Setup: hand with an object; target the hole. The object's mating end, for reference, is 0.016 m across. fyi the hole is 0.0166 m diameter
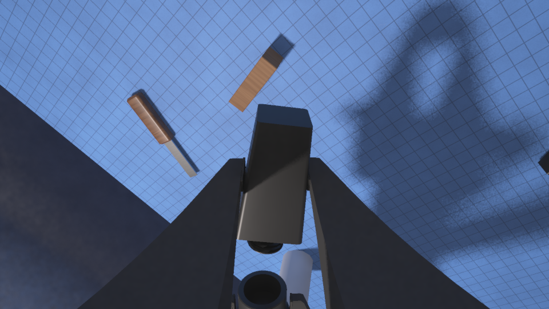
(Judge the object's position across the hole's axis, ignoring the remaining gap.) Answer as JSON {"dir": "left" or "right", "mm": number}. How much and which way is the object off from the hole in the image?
{"dir": "right", "mm": 1.7}
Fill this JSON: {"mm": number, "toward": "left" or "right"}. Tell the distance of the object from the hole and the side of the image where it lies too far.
{"mm": 1.7, "toward": "right"}
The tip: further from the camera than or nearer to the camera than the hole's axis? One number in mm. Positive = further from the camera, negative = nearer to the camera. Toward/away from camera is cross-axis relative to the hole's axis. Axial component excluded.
5.5
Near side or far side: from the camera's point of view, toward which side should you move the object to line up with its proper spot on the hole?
Near side
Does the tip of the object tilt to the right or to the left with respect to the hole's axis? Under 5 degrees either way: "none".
Left
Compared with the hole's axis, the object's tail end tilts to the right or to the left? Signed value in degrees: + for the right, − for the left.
7
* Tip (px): (265, 242)
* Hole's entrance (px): (262, 288)
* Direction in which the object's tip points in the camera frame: [-0.13, 0.88, 0.45]
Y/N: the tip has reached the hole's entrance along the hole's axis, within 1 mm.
No
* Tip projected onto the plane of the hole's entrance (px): (265, 278)
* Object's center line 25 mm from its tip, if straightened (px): (264, 193)
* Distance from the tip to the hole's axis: 5.8 mm
